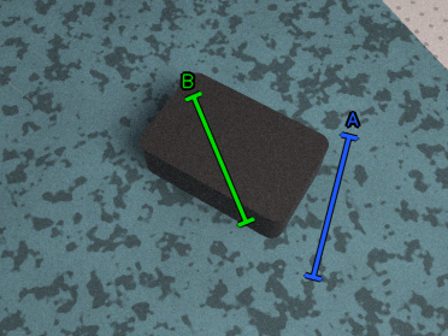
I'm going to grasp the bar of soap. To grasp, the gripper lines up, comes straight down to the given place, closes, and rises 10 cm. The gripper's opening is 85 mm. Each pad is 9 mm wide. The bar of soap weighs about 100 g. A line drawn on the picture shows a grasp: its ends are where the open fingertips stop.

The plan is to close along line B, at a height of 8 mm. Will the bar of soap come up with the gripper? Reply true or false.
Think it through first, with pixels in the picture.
Open fingertips: (193, 96) and (246, 222)
Way in: a finger hits the bar of soap at (197, 76).
Answer: false
